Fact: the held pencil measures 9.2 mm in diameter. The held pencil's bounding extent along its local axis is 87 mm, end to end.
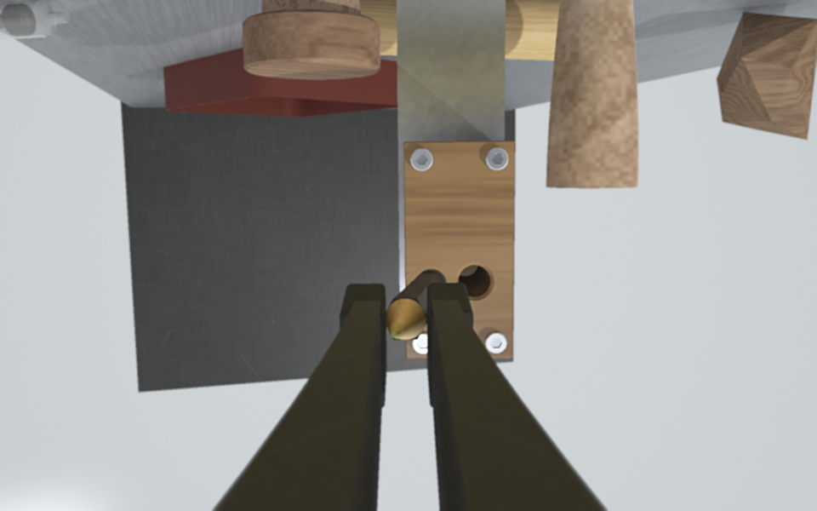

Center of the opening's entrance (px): (474, 281)
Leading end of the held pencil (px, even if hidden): (431, 284)
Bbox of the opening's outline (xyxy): [458, 265, 490, 297]
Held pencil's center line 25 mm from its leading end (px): (424, 293)
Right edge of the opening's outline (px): (491, 281)
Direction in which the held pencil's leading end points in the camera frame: [0.11, -0.06, 0.99]
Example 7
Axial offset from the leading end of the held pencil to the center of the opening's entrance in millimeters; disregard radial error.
Hard to tell from nearly end-on: about 8 to 31 mm. A side view would help.
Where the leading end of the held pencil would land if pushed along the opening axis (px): (430, 276)
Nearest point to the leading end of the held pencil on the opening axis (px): (478, 289)
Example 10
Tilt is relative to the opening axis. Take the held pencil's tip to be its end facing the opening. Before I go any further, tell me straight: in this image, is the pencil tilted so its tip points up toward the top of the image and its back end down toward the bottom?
No
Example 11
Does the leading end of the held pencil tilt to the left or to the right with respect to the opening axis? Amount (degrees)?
6° right
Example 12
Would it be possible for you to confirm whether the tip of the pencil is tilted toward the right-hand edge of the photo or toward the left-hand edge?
It is tilted toward the right-hand edge.
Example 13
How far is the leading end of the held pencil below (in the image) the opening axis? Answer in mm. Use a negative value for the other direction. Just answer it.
-2
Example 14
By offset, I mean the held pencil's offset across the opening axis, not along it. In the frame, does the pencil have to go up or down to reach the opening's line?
It has to go down in the frame.
